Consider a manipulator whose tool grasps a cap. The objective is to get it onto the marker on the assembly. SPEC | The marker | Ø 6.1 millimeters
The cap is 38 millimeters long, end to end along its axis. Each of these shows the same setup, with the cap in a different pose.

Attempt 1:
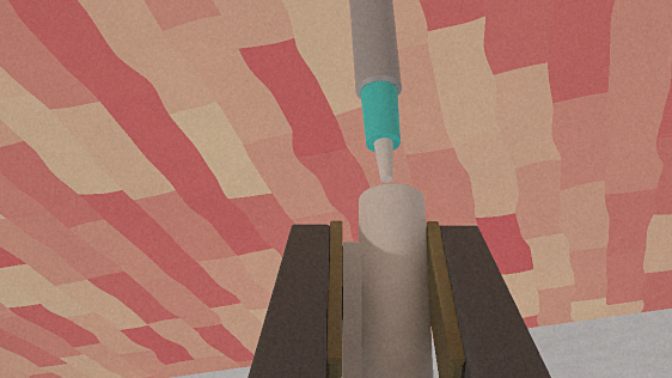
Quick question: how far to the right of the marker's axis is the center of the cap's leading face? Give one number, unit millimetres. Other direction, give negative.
0.4
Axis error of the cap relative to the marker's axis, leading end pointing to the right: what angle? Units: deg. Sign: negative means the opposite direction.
3
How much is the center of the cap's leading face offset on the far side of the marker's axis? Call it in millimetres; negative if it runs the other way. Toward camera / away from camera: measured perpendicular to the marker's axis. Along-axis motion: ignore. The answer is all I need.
-5.3
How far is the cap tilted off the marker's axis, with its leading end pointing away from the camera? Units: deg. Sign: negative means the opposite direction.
0
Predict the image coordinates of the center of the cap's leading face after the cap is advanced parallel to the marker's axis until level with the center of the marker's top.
[387, 159]

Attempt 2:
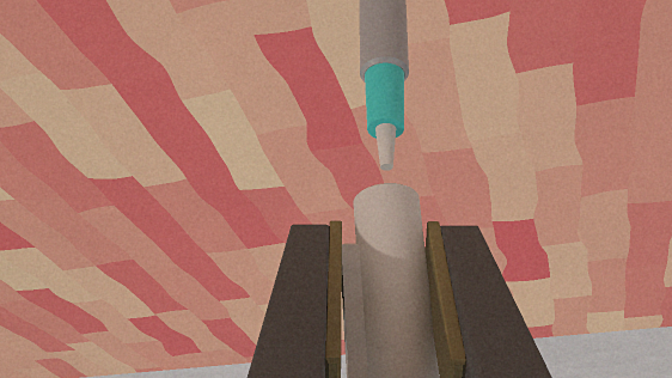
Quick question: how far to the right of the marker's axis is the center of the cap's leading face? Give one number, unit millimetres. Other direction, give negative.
-0.2
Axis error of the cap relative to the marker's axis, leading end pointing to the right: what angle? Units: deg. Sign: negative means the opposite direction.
-3
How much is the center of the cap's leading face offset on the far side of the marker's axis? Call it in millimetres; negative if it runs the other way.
2.4
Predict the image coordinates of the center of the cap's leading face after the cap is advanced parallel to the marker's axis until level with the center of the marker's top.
[385, 176]

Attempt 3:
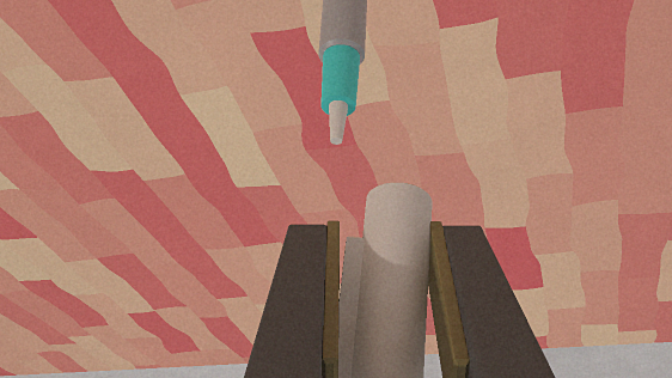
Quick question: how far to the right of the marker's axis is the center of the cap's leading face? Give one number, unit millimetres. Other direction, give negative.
9.7
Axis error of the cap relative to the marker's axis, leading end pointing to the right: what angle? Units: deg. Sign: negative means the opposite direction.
3
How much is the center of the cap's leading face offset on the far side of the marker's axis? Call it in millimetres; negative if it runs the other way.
-1.0
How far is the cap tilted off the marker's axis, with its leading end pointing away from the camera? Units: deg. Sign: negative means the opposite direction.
1
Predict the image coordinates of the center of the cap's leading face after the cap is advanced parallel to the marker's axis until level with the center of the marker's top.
[400, 139]

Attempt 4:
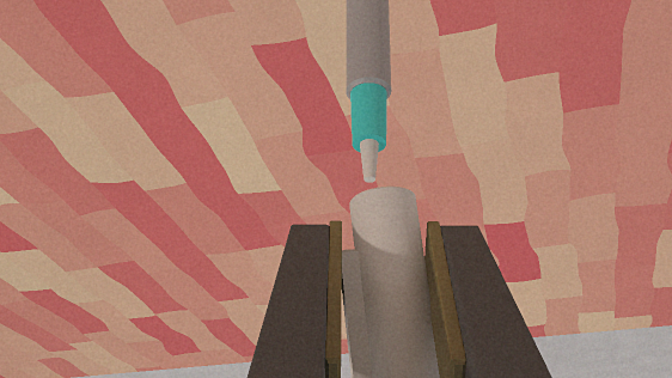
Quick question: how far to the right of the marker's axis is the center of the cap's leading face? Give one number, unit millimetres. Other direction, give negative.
1.8
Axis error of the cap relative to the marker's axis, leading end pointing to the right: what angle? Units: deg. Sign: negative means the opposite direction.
-6
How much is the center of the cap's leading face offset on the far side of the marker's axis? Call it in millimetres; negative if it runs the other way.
-7.9
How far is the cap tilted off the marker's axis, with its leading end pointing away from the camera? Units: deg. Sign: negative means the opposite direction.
-8
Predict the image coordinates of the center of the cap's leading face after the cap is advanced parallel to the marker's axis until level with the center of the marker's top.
[381, 150]

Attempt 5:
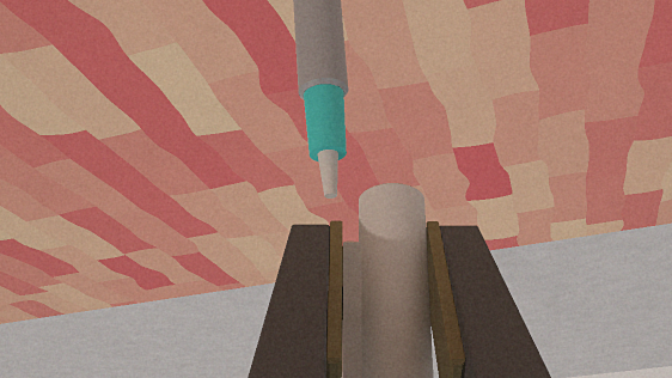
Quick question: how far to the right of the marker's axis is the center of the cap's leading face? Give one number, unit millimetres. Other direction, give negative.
8.6
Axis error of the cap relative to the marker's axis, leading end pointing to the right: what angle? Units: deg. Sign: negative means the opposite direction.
4
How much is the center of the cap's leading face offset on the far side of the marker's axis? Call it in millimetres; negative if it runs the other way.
1.2
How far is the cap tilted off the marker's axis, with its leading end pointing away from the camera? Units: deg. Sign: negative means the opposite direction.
8
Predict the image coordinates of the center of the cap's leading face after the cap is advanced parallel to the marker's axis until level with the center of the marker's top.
[390, 194]

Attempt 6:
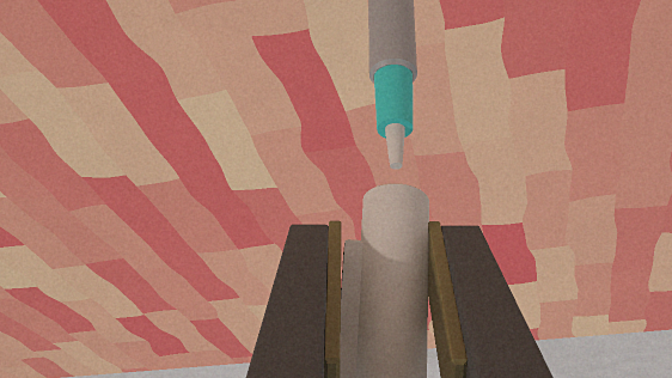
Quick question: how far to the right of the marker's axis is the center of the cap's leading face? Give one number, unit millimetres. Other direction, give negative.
-0.2
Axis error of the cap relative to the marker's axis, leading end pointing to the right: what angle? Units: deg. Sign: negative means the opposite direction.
3
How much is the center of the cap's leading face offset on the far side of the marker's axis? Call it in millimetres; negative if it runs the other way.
-0.1
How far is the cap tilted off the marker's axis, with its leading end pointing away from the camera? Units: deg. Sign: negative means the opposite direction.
-1
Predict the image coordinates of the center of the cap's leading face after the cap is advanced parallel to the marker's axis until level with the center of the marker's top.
[395, 165]

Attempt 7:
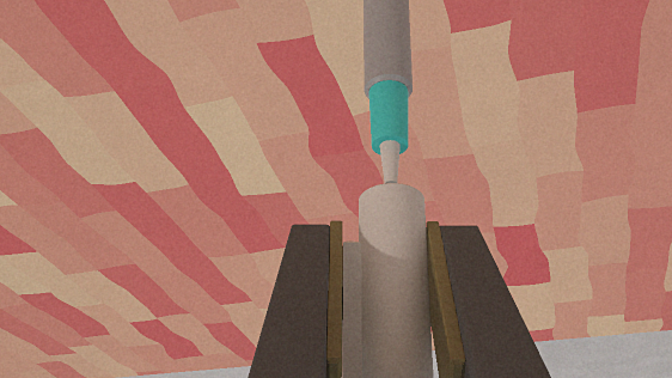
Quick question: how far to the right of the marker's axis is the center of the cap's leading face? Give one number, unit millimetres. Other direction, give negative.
0.0
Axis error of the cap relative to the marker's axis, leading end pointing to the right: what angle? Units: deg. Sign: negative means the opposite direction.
0
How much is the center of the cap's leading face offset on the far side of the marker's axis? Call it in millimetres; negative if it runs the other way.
0.0
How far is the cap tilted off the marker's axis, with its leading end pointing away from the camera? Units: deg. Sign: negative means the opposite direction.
0
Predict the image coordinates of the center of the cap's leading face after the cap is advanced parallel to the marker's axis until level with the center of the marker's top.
[390, 184]

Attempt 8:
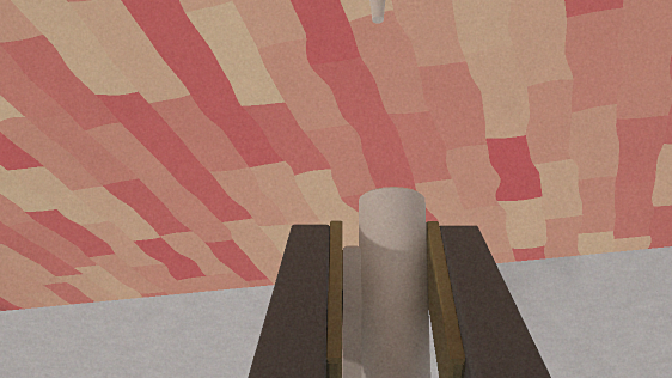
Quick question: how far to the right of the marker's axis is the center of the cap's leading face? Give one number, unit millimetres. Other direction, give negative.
1.5
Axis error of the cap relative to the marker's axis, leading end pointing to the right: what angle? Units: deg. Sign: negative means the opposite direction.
0
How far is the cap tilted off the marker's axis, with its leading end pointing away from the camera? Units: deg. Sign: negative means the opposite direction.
-6
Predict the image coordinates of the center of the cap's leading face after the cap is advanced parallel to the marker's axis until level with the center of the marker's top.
[387, 19]
